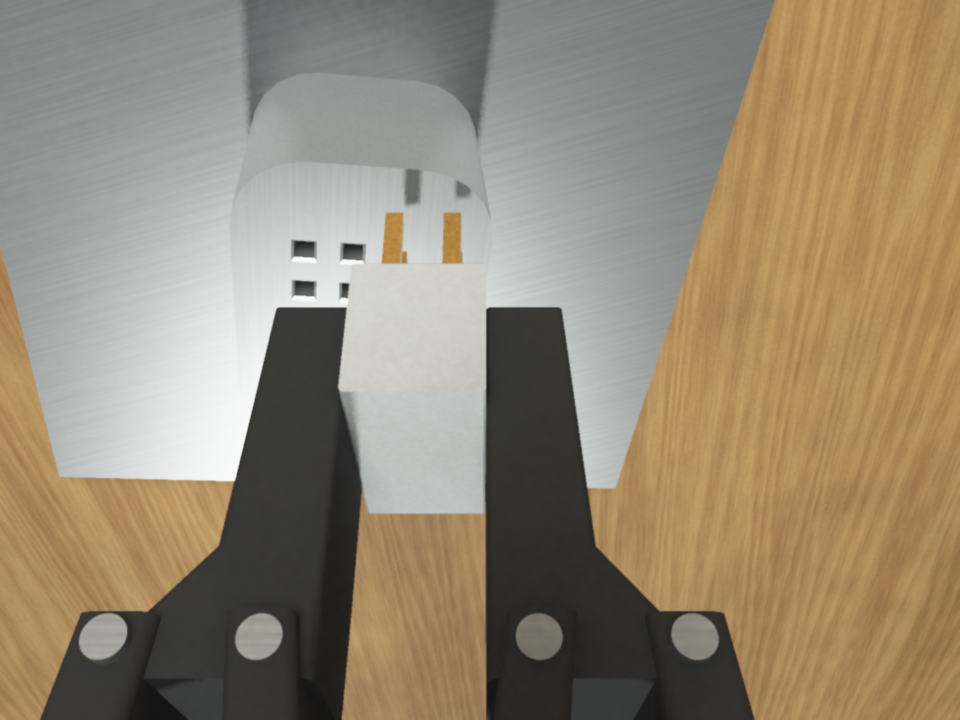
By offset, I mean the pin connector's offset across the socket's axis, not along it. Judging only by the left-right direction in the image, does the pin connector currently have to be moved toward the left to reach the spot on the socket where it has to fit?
Yes
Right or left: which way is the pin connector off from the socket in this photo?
It's off to the right.
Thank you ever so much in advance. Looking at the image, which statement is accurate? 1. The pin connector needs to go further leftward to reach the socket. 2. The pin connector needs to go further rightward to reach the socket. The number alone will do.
1
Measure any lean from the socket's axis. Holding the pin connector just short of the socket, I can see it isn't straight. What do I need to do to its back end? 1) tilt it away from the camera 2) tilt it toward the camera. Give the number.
2
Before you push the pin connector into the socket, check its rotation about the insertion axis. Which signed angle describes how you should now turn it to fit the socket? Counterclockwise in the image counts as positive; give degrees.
-8°
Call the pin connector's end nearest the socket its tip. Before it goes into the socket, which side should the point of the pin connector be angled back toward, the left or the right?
It should be angled back toward the left.
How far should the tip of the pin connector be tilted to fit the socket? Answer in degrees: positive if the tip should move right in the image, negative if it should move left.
-3°
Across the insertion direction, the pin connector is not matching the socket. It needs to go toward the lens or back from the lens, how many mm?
Back from the lens, 19 mm.
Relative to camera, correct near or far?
Far
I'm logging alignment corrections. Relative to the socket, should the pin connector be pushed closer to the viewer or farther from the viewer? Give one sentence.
It should be pushed farther from the viewer.
